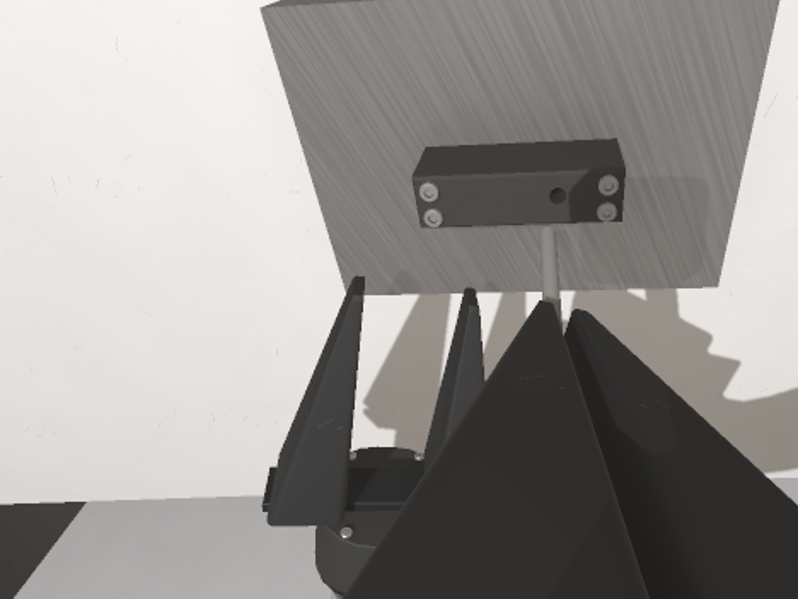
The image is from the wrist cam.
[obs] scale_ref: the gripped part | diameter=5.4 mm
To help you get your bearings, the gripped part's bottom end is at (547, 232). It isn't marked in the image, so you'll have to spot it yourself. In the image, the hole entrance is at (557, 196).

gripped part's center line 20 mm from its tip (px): (550, 274)
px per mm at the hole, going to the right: 3.0
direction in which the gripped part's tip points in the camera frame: [0.01, -0.77, 0.64]
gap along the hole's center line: 0.58 cm
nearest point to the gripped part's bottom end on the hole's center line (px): (558, 203)
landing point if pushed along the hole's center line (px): (547, 224)
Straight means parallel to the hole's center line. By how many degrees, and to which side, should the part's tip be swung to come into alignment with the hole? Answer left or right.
2 degrees, right
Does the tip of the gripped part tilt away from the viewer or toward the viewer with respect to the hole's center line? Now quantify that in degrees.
11° toward
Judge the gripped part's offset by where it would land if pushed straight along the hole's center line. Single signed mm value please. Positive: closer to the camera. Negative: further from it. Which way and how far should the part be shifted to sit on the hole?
10.1
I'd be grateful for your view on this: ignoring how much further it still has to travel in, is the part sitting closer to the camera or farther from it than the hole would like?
farther
